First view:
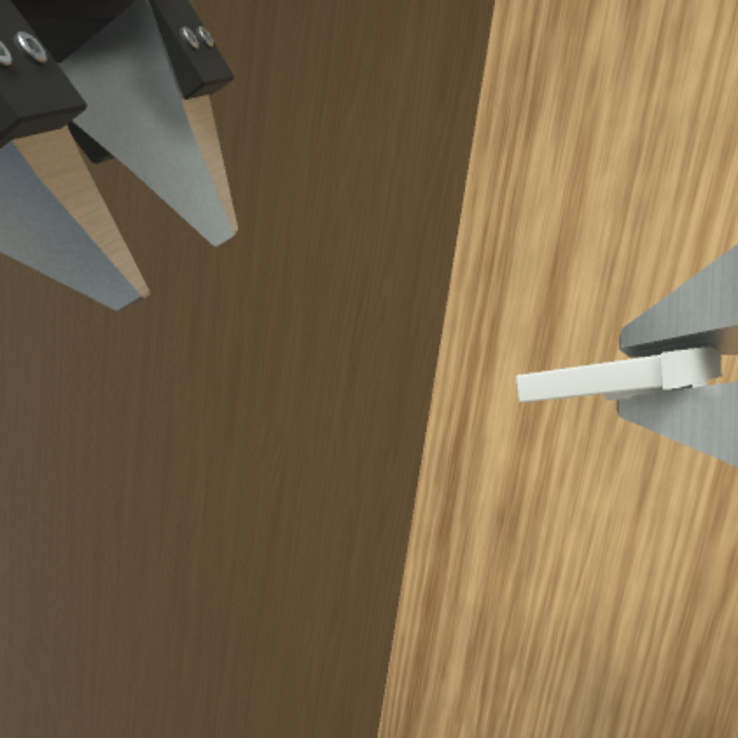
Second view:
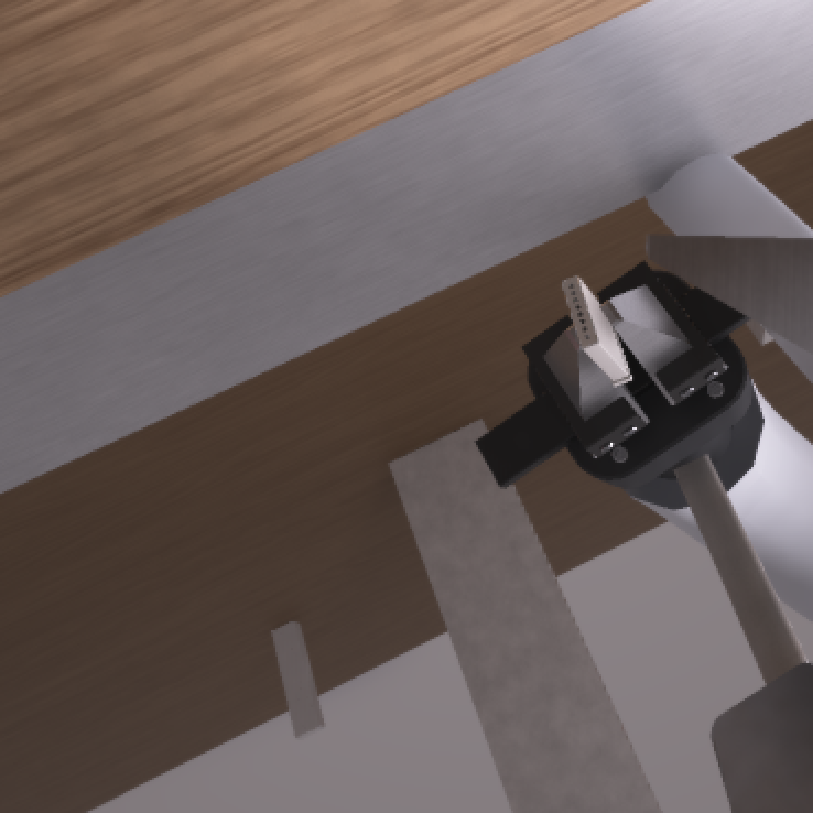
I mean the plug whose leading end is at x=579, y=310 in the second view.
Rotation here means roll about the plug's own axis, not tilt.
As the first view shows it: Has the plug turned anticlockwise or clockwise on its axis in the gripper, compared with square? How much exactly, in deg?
Anticlockwise, 15 degrees
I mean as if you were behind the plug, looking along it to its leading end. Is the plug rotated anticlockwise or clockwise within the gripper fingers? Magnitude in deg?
Anticlockwise, 15 degrees
